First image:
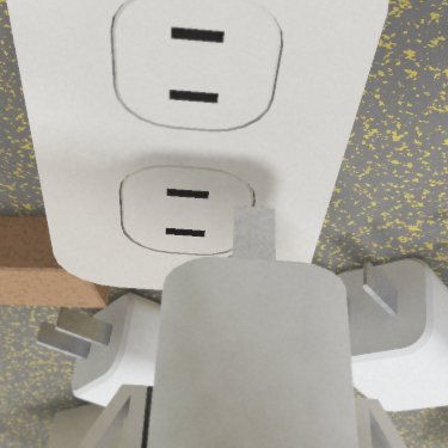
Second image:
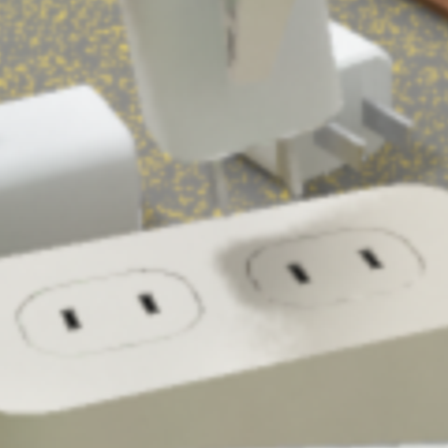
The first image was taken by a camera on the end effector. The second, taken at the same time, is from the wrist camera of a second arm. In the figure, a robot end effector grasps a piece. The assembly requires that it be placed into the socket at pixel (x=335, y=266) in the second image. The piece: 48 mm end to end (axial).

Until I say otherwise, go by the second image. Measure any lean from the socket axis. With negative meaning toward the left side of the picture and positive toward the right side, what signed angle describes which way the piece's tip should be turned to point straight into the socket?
-7.1°
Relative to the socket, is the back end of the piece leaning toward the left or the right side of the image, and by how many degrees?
Toward the left side, 7.1 degrees
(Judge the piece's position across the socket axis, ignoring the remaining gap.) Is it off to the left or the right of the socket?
left
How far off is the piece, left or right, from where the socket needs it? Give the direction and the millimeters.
12.5 mm left
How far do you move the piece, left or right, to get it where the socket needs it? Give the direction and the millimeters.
12.5 mm right
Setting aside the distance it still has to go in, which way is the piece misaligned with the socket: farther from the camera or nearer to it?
Farther
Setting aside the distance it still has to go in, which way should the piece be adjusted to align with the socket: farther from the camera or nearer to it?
Nearer
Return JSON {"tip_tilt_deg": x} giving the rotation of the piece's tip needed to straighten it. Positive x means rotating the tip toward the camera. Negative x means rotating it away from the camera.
{"tip_tilt_deg": 2.1}
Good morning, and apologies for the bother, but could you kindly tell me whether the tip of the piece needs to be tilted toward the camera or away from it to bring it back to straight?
Toward
